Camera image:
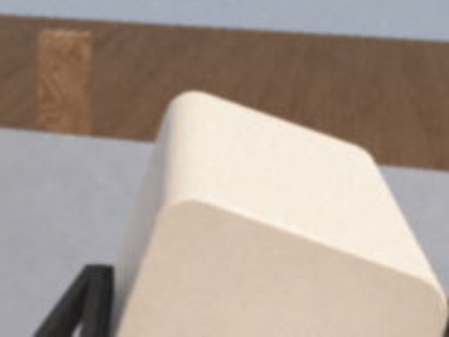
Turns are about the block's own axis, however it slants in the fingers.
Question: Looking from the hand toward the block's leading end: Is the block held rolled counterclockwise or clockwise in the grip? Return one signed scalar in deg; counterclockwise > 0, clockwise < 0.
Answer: -18
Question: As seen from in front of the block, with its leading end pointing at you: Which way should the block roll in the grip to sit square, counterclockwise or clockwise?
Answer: clockwise
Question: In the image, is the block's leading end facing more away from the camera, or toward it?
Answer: away
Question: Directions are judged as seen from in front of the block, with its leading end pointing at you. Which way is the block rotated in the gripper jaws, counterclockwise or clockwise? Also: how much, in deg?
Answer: counterclockwise, 18°
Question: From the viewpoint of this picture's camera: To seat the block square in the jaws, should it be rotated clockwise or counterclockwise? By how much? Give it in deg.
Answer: counterclockwise, 18°
